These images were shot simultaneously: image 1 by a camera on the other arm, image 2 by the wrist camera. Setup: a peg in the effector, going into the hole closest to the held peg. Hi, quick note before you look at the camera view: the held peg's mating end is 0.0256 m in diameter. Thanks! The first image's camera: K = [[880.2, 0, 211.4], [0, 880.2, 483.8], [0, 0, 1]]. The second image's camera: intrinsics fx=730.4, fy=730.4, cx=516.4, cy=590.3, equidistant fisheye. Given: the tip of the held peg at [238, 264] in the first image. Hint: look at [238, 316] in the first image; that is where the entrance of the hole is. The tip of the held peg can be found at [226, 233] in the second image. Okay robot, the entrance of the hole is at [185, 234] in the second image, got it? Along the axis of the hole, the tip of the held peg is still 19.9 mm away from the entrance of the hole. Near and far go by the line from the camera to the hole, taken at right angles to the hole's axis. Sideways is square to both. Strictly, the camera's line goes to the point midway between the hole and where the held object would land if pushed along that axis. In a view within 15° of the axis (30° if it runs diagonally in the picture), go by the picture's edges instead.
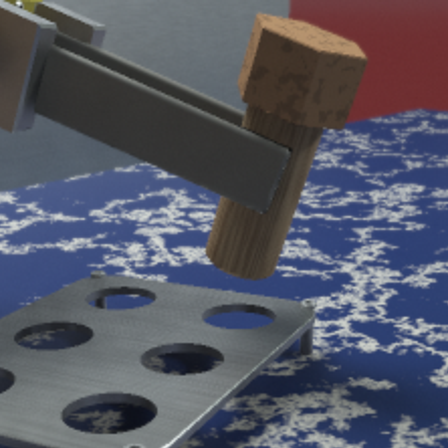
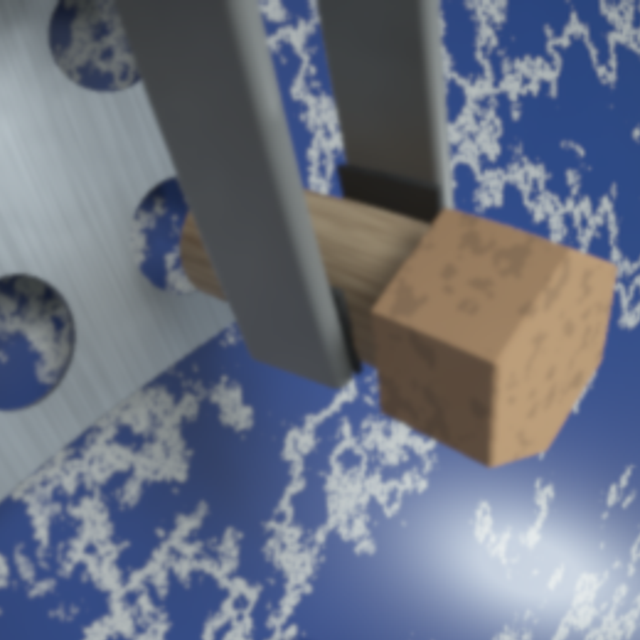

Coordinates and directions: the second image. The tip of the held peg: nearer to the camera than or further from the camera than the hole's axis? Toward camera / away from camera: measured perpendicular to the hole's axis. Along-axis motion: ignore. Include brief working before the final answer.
The second image: tip at [226, 233], hole at [185, 234]
The first image: tip at [238, 264], hole at [238, 316]
Let g be the gap along the axis, d the offset away from the second image's camera, and s the offset downward in the second image
s ≈ 1.3 mm
In the second image it looks 8.3 mm out along the axis: 0.49 g + 0.87 d - 0.01 s = 8.3
In the first image it looks 18.1 mm out along the axis: 0.94 g + 0.24 d - 0.22 s = 18.1
Solving: g = 20.0 mm, d = -1.7 mm
Final answer: nearer
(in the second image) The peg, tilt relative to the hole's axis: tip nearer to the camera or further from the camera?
nearer
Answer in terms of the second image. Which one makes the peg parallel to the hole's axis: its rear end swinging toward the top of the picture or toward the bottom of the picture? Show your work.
Tip at [226, 233]
50 mm back along its center line: [418, 303]
If it were straight, that would be at [403, 216]
The difference has a component of 89.7 px toward the bottom of the picture
At about 6.14 px/mm, that's 89.7 / 6.14 = 14.6 mm
Its rear end leans asin(14.6 / 50) = 17° that way, so its tip points toward the top of the picture
Final answer: up
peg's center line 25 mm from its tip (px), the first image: [260, 197]
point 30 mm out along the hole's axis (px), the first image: [239, 233]
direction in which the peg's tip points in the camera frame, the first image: [-0.27, 0.76, 0.59]
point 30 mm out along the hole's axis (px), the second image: [261, 222]
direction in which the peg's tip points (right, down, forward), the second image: [-0.83, -0.48, 0.27]
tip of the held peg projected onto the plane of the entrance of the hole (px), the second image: [179, 240]
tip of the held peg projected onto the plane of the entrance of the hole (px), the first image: [238, 317]
